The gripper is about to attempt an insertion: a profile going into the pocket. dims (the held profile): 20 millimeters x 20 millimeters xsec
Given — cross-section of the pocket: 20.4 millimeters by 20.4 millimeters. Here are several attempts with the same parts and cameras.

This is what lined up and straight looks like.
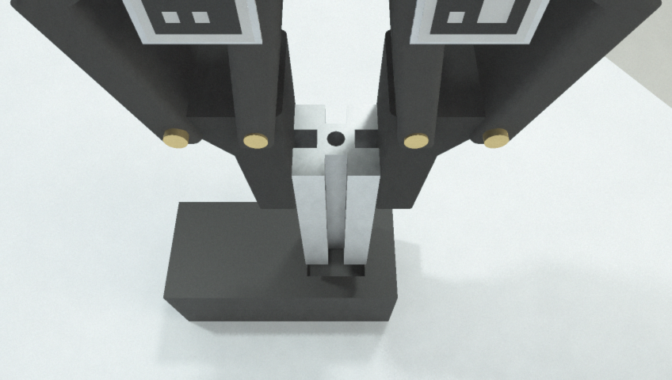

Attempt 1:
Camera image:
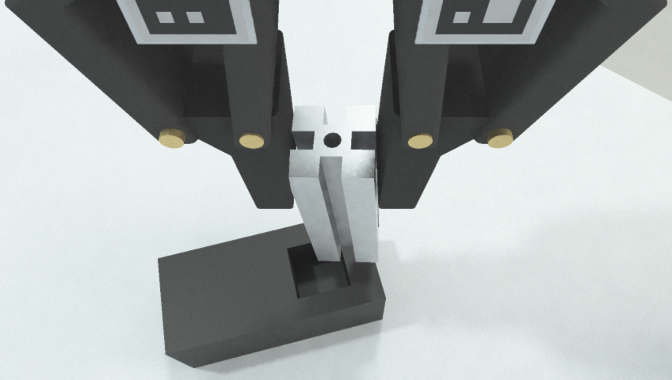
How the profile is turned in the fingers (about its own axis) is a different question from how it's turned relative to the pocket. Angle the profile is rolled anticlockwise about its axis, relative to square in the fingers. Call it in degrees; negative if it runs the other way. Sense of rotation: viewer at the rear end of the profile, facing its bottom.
-3

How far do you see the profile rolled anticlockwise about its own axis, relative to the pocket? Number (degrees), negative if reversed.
-17
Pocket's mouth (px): (318, 266)
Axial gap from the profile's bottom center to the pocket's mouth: 2.2 cm

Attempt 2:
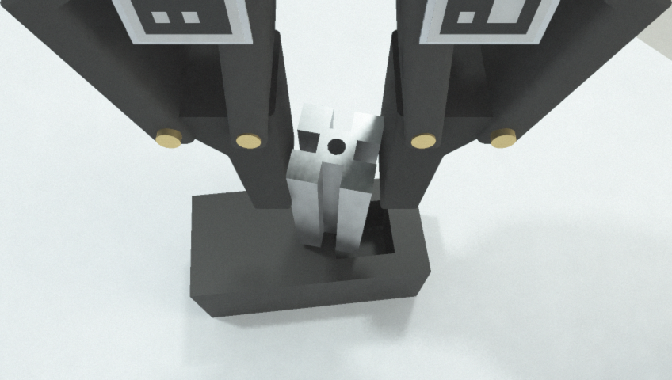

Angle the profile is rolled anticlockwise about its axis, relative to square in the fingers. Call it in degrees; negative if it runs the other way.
-11

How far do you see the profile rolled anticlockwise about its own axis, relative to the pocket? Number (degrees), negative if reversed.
-17
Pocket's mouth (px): (361, 228)
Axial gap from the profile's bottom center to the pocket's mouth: 0.4 cm

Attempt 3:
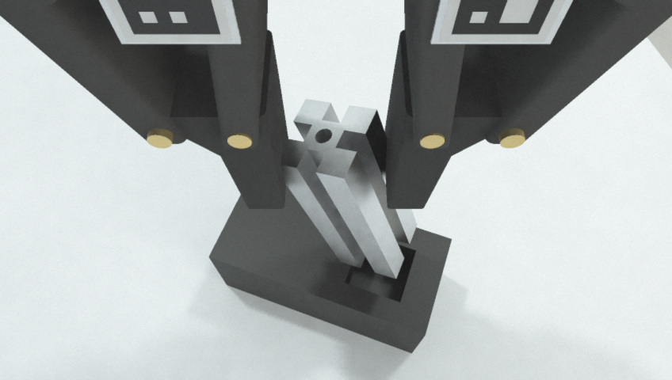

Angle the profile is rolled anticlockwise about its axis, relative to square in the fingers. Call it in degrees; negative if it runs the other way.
-24

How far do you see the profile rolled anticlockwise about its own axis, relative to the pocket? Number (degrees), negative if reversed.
-4
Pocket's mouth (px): (381, 266)
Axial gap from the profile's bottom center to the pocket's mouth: 1.5 cm
